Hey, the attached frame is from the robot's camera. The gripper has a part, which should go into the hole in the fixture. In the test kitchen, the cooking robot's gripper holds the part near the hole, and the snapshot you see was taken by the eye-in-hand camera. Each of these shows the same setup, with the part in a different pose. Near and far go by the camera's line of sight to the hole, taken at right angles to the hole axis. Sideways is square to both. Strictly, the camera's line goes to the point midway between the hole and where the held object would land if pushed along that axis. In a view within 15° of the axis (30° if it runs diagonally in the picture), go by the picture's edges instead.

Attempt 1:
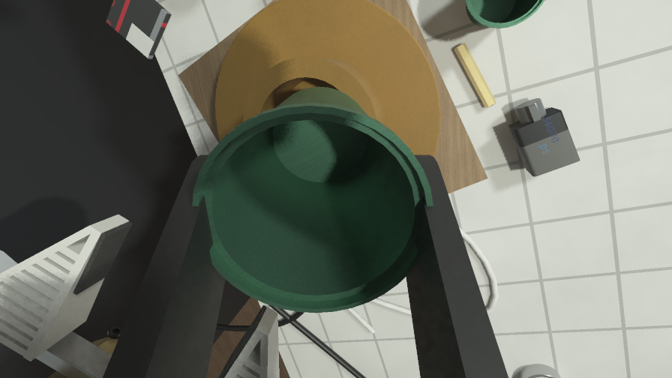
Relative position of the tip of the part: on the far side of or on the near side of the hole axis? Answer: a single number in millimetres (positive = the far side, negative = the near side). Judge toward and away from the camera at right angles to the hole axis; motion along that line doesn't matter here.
-7
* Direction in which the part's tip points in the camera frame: [0.00, -0.44, 0.90]
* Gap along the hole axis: 11 mm

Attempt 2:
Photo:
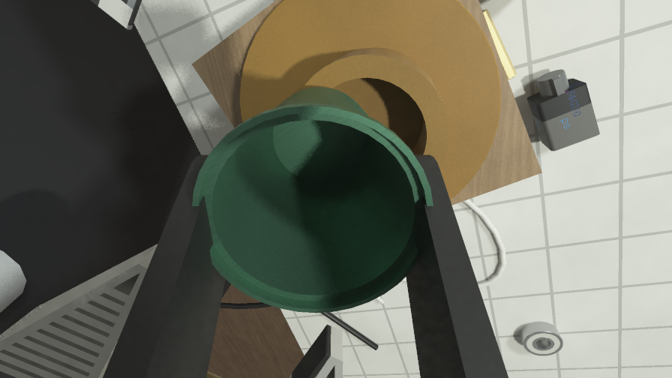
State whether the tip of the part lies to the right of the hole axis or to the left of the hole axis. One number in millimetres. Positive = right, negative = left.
-12
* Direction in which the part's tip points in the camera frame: [0.00, -0.44, 0.90]
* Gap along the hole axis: 3 mm

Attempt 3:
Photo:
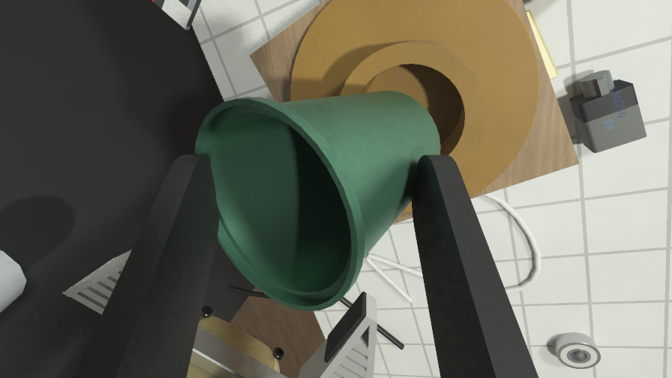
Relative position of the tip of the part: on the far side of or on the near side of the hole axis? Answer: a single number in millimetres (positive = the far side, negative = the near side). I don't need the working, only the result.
3
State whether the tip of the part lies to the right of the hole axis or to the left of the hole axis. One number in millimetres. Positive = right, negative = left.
-2
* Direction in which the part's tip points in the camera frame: [0.60, -0.35, 0.72]
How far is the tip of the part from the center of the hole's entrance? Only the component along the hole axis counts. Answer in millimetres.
Hard to tell from nearly end-on: roughly 15 to 27 mm. A look from the side would help.

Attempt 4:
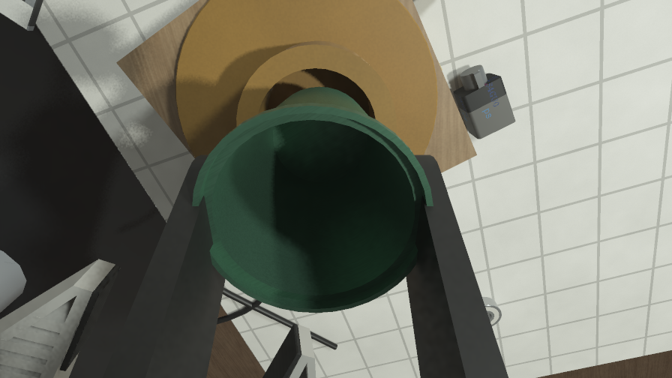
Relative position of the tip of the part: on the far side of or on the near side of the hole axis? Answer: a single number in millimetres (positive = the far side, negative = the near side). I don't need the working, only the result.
2
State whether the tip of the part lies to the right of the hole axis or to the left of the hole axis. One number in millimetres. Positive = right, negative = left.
1
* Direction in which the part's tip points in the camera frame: [0.00, -0.44, 0.90]
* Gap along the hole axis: 1 mm

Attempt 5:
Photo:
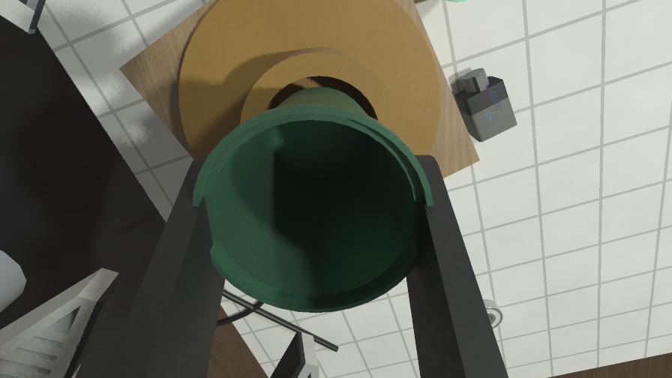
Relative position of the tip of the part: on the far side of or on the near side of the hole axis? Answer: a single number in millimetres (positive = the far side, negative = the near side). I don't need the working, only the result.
0
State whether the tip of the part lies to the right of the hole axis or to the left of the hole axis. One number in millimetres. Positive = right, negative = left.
0
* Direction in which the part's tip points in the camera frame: [0.00, -0.44, 0.90]
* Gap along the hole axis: 0 mm

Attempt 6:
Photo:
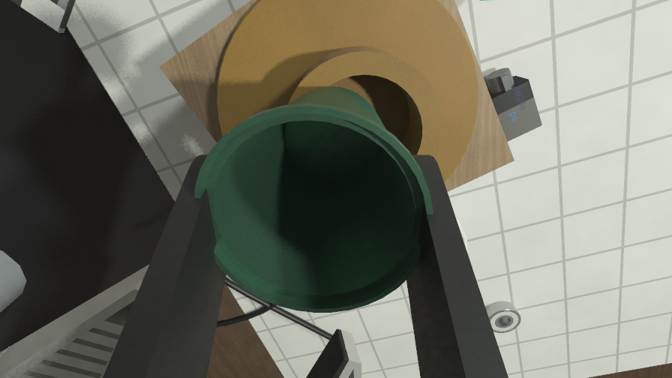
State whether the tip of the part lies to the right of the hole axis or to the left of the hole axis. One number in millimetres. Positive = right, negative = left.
-9
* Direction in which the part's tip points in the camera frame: [0.08, -0.44, 0.89]
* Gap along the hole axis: 1 mm

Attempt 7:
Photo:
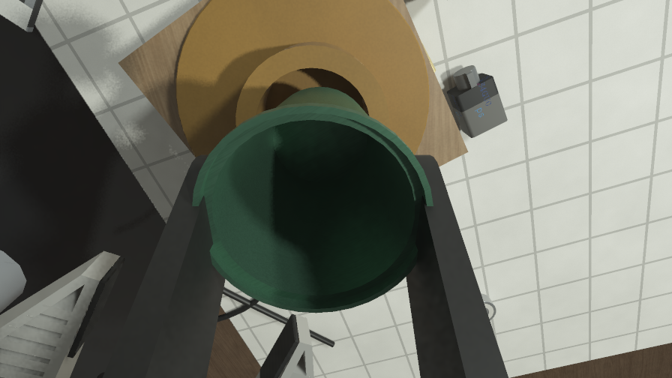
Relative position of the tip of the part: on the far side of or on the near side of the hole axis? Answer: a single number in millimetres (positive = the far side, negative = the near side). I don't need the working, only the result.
1
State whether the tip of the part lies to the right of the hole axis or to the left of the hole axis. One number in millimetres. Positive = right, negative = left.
2
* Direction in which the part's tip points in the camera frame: [0.00, -0.44, 0.90]
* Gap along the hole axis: 6 mm

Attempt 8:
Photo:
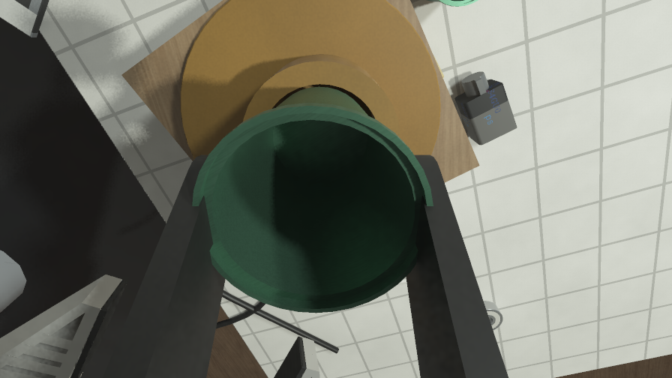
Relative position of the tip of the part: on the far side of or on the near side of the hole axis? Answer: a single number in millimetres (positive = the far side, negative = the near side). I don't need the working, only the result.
-2
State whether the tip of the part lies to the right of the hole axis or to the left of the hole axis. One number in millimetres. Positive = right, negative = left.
0
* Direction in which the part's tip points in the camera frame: [0.00, -0.44, 0.90]
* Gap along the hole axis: 0 mm
